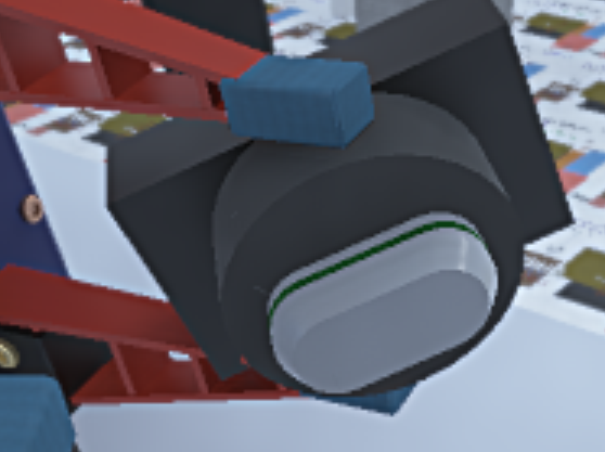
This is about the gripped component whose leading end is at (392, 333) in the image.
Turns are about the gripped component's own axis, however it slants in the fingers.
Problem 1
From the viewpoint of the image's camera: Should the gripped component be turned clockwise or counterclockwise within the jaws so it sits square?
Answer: Clockwise

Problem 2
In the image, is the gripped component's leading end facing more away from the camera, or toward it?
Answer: Toward

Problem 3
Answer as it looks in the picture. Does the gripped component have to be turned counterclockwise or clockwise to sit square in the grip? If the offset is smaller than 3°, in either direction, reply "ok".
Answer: Clockwise

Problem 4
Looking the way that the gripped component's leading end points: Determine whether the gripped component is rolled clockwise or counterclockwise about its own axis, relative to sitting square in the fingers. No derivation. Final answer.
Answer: Clockwise

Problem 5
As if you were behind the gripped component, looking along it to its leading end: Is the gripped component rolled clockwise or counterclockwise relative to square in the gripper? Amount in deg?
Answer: Clockwise, 14°
